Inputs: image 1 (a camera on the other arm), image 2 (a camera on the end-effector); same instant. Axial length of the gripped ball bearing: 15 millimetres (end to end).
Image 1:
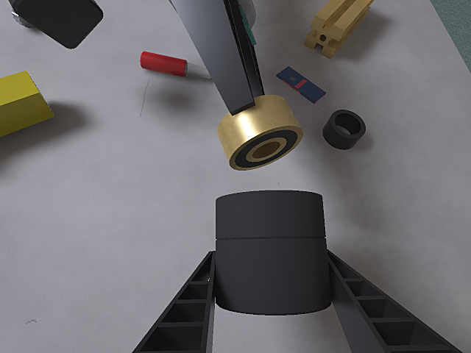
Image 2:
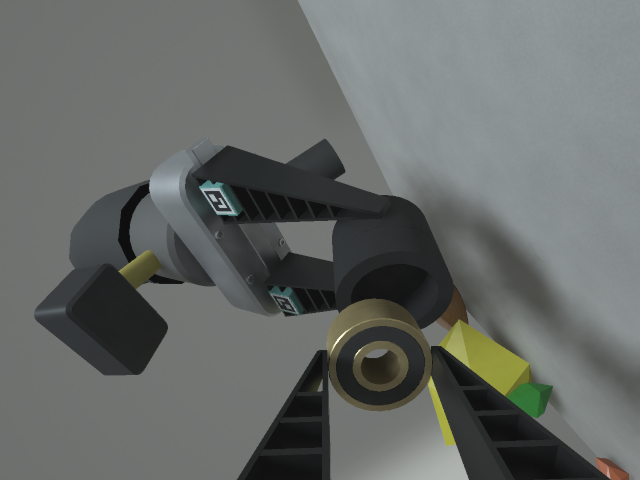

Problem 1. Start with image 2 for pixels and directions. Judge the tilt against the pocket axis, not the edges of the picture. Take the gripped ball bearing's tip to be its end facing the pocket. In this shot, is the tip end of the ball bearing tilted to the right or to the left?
It's tilted to the left.

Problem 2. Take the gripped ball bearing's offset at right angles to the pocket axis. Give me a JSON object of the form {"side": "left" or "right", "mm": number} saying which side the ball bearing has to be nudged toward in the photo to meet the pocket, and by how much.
{"side": "right", "mm": 10.3}

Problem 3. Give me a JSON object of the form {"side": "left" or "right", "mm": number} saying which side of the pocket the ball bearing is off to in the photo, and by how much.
{"side": "left", "mm": 10.3}

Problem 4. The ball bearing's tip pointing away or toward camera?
away
